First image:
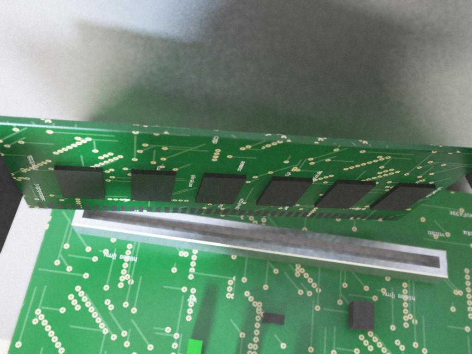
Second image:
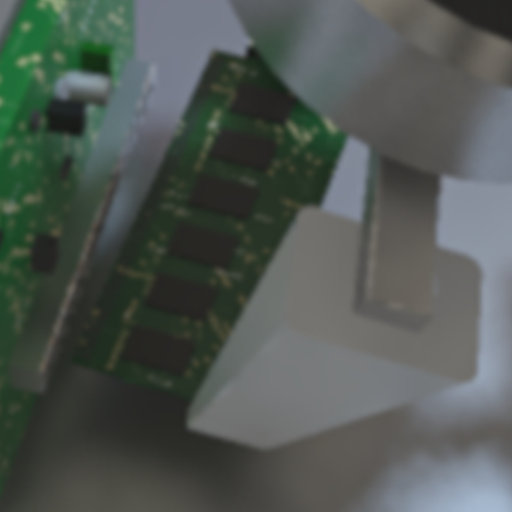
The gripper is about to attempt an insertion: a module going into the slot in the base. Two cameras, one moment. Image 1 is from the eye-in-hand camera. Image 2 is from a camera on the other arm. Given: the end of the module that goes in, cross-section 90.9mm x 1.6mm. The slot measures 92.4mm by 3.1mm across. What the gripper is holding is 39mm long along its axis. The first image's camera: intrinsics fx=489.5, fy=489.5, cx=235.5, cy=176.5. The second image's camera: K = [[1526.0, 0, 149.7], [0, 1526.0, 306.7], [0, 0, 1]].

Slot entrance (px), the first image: (262, 237)
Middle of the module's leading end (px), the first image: (226, 212)
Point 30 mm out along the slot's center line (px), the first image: (280, 189)
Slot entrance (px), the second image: (104, 215)
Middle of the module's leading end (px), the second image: (146, 196)
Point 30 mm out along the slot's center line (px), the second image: (236, 237)
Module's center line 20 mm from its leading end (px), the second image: (229, 219)
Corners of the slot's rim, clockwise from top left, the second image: (152, 77), (152, 87), (47, 376), (46, 367)
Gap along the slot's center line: 7.1 mm
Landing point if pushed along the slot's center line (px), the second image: (115, 191)
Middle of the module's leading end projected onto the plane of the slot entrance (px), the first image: (224, 222)
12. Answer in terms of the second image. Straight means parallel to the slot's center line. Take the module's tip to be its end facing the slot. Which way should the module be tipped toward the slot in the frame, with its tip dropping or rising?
dropping
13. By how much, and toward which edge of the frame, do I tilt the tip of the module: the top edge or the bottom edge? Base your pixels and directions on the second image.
5° toward the bottom edge
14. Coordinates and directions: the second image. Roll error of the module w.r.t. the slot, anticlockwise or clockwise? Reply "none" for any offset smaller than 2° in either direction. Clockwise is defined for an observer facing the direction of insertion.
Anticlockwise
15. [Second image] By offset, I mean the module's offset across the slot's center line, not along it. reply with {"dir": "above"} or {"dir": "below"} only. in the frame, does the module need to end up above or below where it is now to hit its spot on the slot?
{"dir": "below"}
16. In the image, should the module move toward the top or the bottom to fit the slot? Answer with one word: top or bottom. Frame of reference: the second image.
bottom
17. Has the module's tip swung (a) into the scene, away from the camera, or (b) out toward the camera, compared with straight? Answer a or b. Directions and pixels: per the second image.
a
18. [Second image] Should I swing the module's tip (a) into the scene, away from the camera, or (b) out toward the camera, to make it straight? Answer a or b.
b
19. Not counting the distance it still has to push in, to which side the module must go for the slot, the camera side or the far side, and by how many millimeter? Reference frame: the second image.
To the camera side, 8.8 mm.
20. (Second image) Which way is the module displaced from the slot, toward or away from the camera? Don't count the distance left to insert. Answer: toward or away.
away
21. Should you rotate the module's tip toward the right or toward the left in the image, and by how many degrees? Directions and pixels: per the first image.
Toward the right, 7°
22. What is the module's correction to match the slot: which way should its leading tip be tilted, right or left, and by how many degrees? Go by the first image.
Right, 7 degrees
